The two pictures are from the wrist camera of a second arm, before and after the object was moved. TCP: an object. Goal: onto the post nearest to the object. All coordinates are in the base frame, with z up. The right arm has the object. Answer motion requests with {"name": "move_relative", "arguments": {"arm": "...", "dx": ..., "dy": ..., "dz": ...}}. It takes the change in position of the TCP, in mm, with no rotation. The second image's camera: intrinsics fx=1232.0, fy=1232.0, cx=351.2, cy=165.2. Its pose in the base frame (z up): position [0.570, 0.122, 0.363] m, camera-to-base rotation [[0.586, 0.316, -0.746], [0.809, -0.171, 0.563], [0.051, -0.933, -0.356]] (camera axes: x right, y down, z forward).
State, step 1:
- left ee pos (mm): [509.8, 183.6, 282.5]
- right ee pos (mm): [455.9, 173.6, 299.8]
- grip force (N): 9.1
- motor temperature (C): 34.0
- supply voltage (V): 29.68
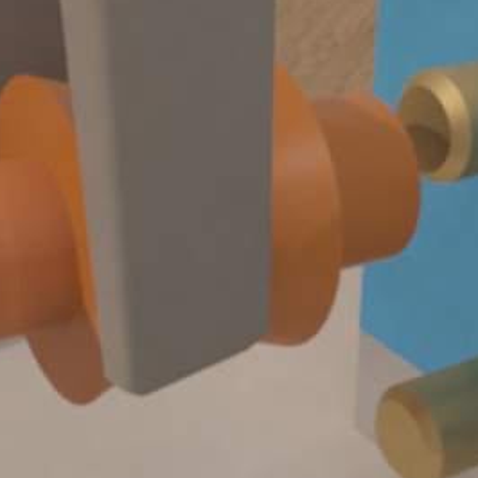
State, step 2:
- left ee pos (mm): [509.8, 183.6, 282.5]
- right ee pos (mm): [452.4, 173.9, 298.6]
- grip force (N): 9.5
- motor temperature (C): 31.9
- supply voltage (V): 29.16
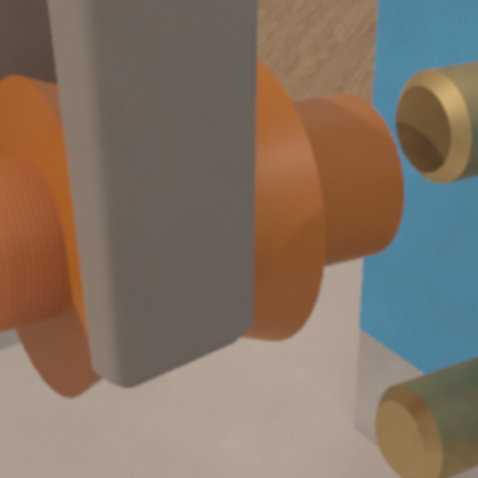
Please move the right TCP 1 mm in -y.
{"name": "move_relative", "arguments": {"arm": "right", "dx": 0.0, "dy": -1.0, "dz": 0.0}}
